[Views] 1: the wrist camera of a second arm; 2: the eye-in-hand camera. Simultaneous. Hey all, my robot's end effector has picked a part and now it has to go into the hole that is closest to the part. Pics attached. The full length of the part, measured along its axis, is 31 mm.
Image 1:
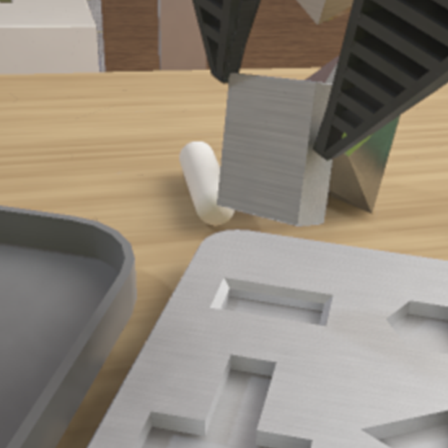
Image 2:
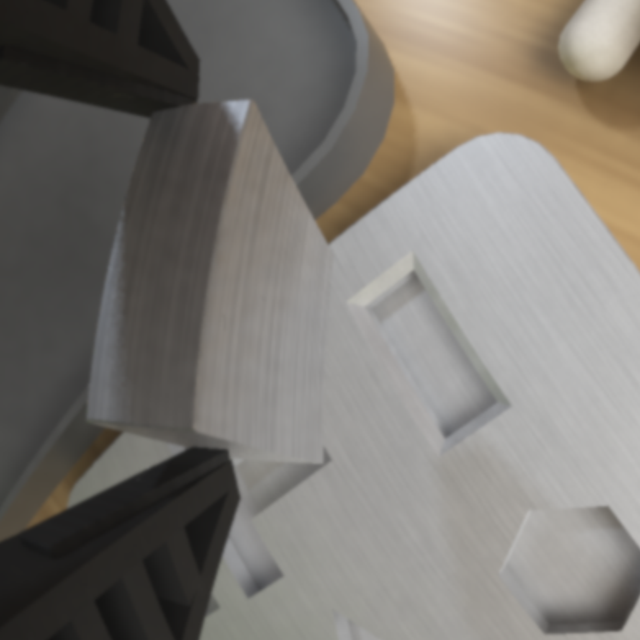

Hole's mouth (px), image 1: [273, 301]
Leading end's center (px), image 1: [268, 214]
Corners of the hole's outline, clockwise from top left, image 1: [229, 282], [325, 297], [319, 320], [219, 304]
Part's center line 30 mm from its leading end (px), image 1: [284, 83]
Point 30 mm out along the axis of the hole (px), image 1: [281, 199]
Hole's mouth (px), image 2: [423, 352]
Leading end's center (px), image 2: [288, 354]
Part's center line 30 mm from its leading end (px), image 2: [167, 252]
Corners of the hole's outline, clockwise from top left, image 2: [359, 304], [409, 267], [494, 402], [440, 440]
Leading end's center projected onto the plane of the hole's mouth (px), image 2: [388, 365]
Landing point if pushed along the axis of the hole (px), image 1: [262, 313]
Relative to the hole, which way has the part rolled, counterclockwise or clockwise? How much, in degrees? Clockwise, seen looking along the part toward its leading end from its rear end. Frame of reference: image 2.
Clockwise, 32°
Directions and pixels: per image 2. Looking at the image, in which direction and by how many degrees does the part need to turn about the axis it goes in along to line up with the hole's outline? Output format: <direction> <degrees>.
counterclockwise 32
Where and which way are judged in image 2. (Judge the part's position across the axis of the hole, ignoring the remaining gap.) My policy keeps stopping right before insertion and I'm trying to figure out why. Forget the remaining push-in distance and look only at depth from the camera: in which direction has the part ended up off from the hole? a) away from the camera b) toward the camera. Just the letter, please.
a
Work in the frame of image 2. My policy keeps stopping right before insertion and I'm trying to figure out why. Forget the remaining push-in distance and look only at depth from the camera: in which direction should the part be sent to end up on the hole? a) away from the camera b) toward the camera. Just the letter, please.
b
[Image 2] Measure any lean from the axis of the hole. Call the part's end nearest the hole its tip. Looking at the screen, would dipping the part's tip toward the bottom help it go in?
No
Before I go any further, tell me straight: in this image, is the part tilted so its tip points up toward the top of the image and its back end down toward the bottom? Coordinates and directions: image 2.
No
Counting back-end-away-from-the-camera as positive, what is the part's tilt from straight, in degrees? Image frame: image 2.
-14 degrees
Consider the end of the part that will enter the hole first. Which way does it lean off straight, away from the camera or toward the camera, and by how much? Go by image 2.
Away from the camera, 14°
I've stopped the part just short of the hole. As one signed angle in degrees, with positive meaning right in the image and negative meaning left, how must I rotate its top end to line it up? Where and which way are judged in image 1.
-3°
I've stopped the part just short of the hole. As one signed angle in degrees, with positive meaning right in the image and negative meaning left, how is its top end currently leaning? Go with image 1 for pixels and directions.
3°
